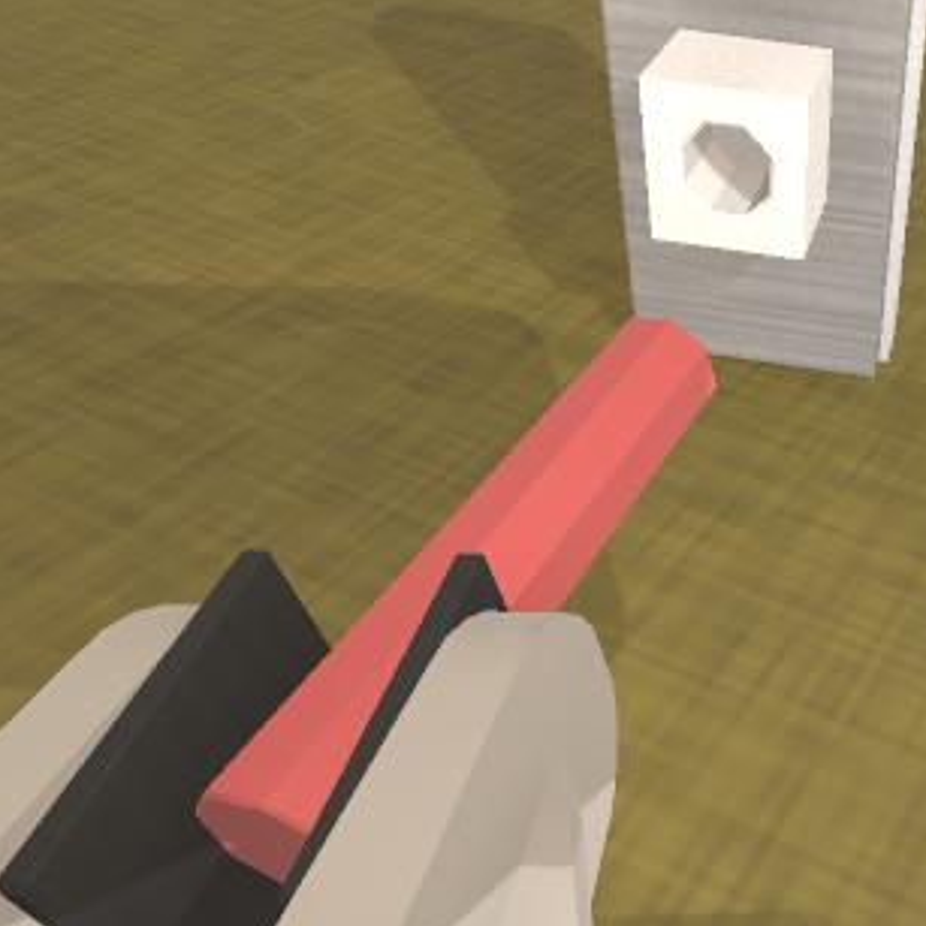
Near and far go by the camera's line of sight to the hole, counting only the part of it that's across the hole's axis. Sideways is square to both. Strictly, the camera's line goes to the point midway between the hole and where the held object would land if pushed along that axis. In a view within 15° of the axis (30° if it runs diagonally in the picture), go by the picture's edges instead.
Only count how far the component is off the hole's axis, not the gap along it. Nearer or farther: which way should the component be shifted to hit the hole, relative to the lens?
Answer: Nearer
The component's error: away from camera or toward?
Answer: Away from the camera.
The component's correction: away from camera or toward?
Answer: Toward the camera.
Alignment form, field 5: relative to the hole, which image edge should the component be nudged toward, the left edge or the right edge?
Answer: Left edge
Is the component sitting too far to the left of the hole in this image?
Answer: No
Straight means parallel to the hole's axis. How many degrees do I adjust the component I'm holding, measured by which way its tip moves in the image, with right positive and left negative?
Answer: -7°
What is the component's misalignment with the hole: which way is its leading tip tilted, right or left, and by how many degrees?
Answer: Right, 7 degrees
